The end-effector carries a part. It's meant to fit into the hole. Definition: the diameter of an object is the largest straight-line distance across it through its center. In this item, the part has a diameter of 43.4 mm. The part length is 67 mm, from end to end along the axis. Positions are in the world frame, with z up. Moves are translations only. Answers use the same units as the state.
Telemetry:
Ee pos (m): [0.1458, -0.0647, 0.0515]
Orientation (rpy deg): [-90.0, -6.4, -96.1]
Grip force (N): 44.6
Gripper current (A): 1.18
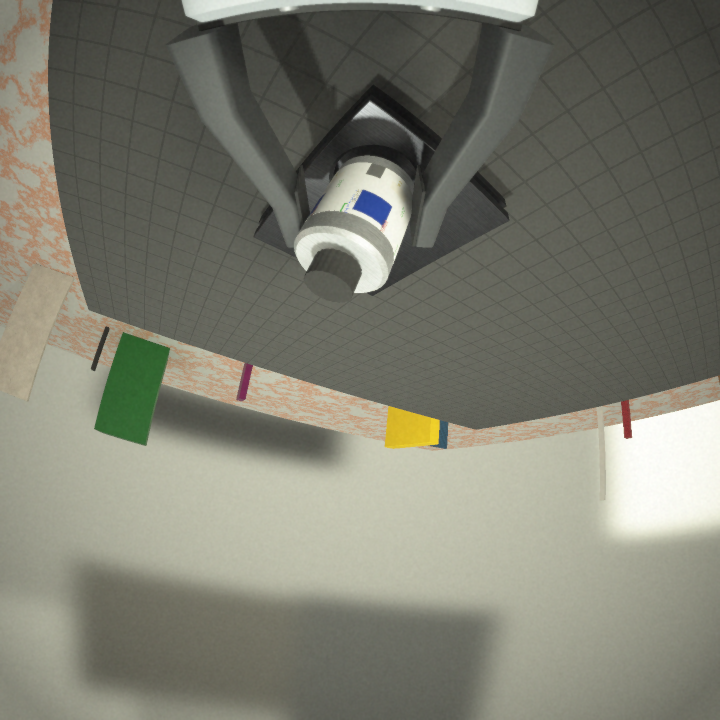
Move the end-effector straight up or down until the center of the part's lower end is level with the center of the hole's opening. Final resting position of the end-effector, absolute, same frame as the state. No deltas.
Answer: [0.1458, -0.0647, 0.0460]
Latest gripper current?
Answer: 1.18 A
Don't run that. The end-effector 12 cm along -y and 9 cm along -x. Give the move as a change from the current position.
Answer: [-0.0900, -0.1200, 0.0000]
